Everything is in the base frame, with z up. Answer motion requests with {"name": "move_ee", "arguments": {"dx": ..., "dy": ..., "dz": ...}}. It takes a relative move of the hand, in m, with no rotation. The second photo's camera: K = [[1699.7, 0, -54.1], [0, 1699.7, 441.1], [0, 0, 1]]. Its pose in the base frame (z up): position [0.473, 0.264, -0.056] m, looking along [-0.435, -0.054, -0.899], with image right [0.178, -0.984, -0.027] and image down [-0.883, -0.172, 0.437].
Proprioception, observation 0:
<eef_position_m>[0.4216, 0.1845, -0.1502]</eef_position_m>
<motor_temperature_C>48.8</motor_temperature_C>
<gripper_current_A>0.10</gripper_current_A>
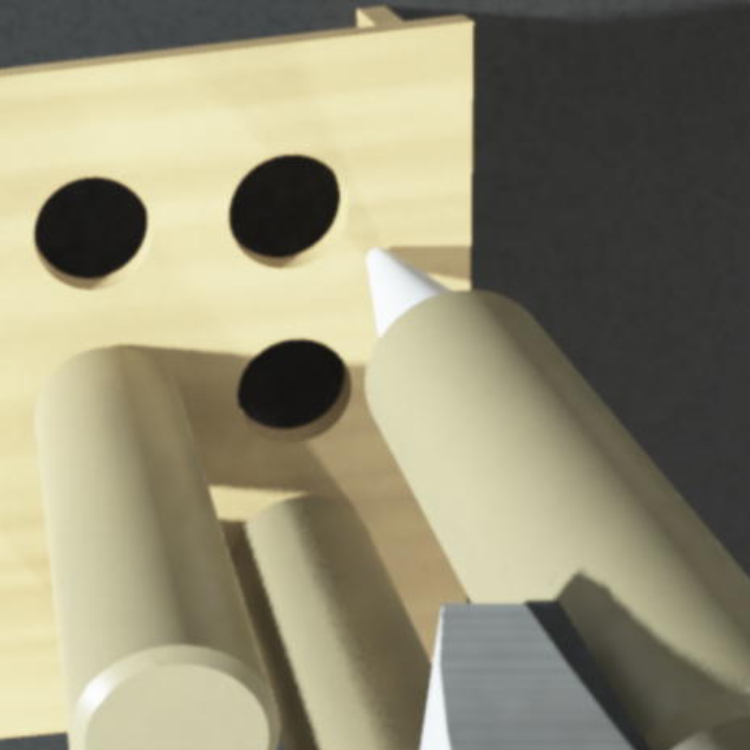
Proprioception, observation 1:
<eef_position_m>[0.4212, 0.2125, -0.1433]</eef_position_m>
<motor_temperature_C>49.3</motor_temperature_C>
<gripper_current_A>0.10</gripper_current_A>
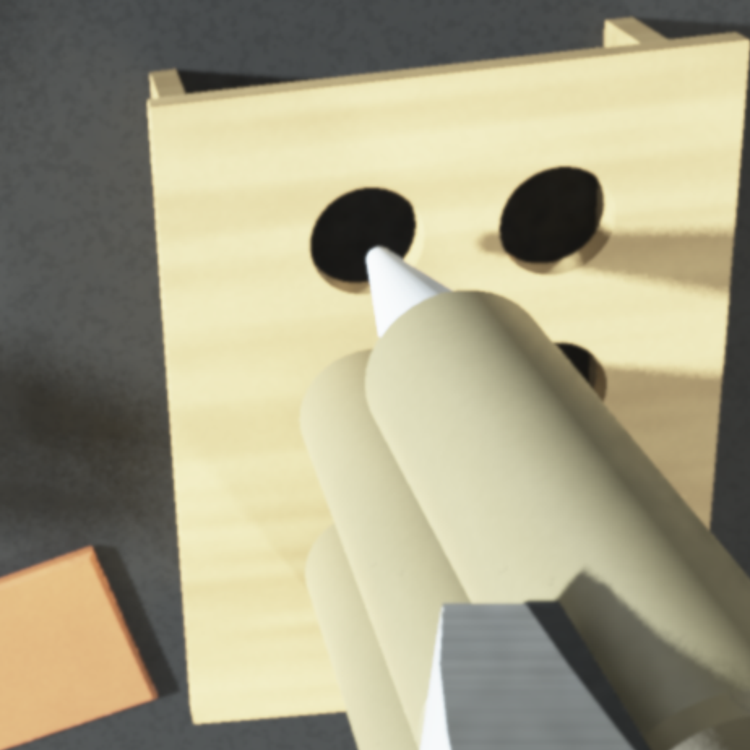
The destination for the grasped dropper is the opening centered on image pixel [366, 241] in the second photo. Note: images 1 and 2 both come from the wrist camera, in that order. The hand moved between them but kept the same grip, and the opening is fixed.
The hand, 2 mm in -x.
{"name": "move_ee", "arguments": {"dx": -0.0020, "dy": 0.0000, "dz": 0.0000}}

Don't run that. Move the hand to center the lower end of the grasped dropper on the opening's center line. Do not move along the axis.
{"name": "move_ee", "arguments": {"dx": -0.0009, "dy": -0.0006, "dz": 0.0000}}

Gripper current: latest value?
0.10 A
